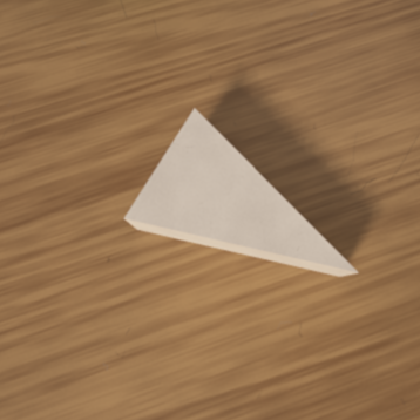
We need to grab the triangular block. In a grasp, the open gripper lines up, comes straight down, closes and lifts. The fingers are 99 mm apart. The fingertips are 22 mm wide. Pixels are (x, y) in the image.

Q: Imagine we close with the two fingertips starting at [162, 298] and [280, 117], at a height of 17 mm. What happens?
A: It's held firmly, and lifts cleanly.
